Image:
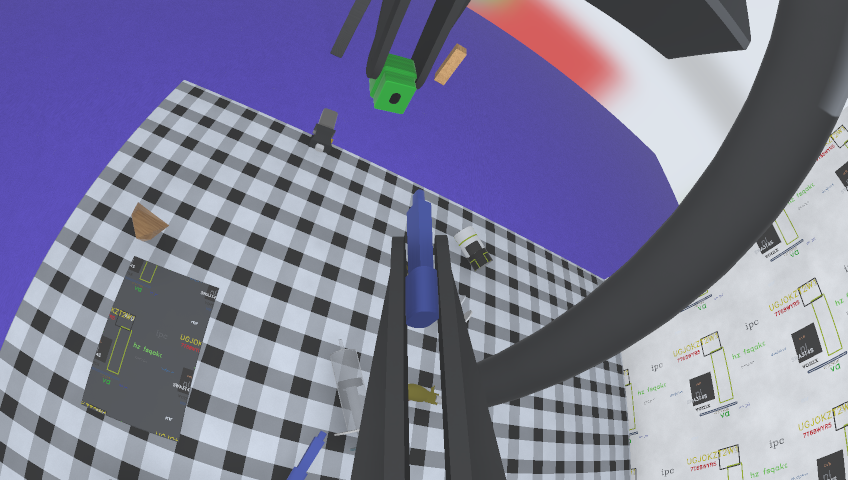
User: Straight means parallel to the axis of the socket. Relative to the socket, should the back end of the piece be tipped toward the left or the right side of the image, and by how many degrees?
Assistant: Toward the right side, 5 degrees
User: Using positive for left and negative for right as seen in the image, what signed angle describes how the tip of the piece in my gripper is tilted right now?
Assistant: -5°
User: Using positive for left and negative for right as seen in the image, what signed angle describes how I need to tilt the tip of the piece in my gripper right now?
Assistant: 5°
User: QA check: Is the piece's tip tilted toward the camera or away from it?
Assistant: The tip is tilted 11° away from the camera.
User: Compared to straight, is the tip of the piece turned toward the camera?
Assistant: No
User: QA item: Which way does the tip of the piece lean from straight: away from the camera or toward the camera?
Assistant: The tip leans 11° away from the camera.
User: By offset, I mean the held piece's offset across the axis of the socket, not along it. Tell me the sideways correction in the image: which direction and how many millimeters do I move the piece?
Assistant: Left, 3.7 mm
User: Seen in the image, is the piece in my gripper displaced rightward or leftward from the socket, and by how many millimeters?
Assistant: Rightward, 3.7 mm
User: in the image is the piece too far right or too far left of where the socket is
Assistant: too far right
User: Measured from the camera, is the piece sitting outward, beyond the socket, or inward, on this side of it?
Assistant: Outward
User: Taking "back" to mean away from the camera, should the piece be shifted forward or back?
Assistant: forward
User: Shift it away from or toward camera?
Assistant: Toward
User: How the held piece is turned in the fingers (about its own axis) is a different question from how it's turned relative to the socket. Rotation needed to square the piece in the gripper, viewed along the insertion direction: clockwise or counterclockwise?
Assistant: Counterclockwise
